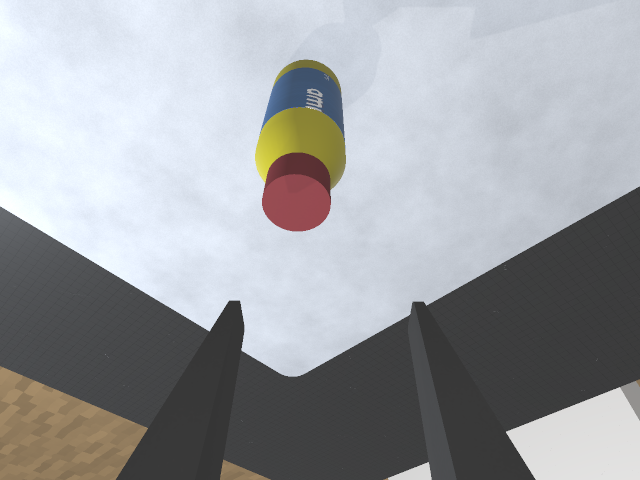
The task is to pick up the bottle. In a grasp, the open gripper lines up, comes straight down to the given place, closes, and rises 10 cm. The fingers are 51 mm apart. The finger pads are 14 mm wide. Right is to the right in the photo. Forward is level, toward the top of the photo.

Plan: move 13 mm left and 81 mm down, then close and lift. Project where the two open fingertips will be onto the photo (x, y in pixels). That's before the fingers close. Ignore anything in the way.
[241, 177] and [354, 177]

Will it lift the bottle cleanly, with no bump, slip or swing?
Yes.

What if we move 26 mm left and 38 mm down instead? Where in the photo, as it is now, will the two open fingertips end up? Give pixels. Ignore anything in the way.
[189, 235] and [325, 235]

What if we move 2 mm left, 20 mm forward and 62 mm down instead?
[256, 157] and [388, 157]

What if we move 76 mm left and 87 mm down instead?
[105, 169] and [215, 169]

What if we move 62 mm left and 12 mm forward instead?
[24, 283] and [200, 284]

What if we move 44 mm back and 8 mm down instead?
[258, 375] and [391, 376]

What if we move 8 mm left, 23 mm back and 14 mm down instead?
[233, 326] and [373, 326]

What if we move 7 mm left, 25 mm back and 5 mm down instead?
[232, 350] and [379, 351]
